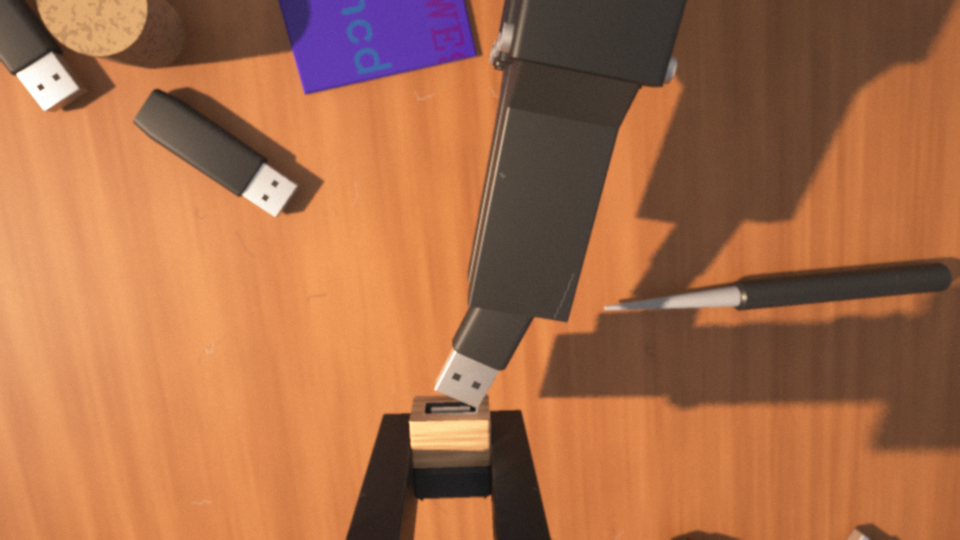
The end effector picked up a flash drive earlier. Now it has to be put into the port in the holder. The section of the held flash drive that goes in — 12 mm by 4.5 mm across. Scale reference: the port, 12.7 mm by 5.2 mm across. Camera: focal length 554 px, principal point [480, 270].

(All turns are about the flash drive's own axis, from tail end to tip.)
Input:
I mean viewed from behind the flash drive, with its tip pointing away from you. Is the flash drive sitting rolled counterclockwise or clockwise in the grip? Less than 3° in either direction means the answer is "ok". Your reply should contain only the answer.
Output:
ok

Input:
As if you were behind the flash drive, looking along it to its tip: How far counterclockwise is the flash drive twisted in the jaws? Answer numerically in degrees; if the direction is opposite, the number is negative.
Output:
0
